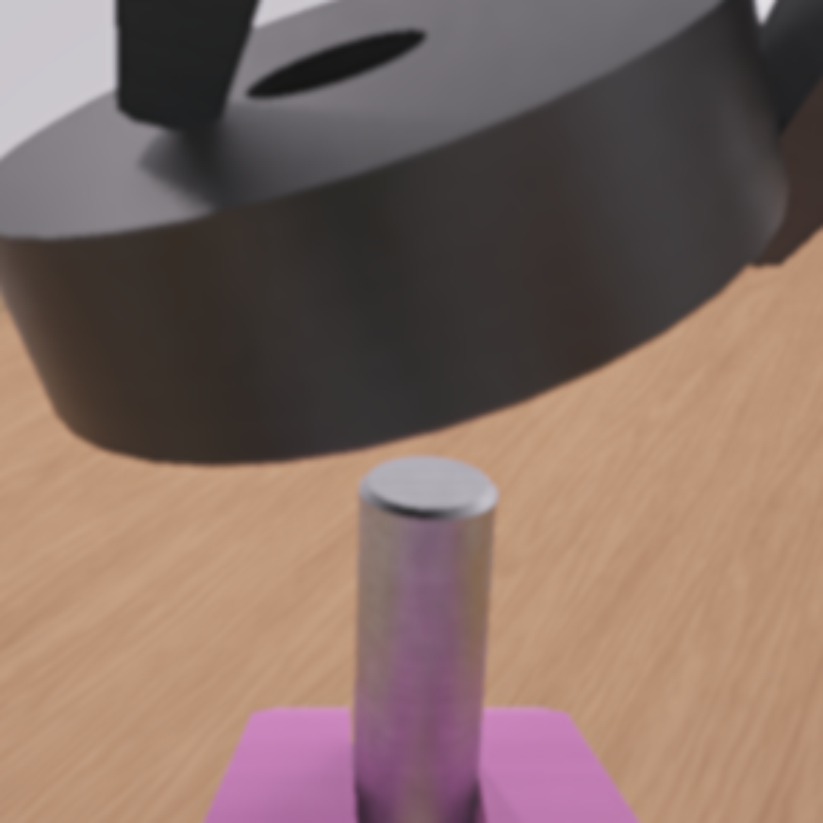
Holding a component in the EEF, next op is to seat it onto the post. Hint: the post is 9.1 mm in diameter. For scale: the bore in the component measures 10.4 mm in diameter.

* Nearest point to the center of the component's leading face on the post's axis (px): x=438, y=249
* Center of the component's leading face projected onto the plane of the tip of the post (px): x=389, y=505
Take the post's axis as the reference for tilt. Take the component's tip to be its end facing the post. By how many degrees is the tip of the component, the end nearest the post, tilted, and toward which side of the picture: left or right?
18° to the right
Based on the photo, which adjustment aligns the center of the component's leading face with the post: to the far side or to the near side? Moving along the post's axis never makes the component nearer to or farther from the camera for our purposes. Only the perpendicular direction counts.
Far side
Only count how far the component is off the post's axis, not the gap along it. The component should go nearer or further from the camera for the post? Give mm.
Further, 3.9 mm.
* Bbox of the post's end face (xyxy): [367, 456, 488, 507]
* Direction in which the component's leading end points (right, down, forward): [0.31, 0.86, 0.41]
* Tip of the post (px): x=428, y=481
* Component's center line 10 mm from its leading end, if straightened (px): x=402, y=91
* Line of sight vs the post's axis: 65 deg
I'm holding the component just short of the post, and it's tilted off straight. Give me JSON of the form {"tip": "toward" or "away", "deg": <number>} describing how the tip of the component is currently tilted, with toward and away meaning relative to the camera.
{"tip": "away", "deg": 7}
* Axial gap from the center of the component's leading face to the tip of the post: 15.6 mm
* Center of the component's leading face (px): x=397, y=265
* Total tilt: 19 deg
